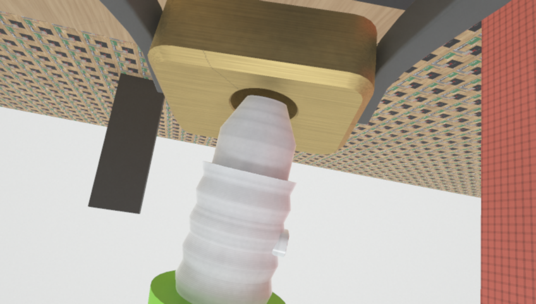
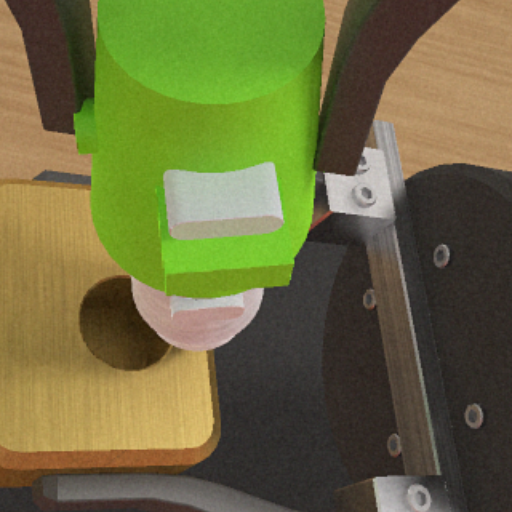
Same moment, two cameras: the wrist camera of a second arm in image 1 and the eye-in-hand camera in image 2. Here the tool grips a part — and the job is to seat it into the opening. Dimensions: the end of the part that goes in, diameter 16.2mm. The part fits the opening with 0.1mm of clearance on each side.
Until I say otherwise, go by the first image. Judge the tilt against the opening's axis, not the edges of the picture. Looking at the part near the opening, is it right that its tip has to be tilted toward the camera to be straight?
No
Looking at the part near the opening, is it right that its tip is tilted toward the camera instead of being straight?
Yes
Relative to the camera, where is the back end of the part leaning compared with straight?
Away from the camera
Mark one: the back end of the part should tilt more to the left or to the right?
right
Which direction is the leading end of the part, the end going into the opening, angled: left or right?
right
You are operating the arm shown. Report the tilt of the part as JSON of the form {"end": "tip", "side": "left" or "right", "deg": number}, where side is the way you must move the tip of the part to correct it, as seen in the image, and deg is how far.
{"end": "tip", "side": "left", "deg": 3}
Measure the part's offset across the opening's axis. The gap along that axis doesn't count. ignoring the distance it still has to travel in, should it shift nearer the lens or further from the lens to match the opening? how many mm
further from the lens, 10.5 mm
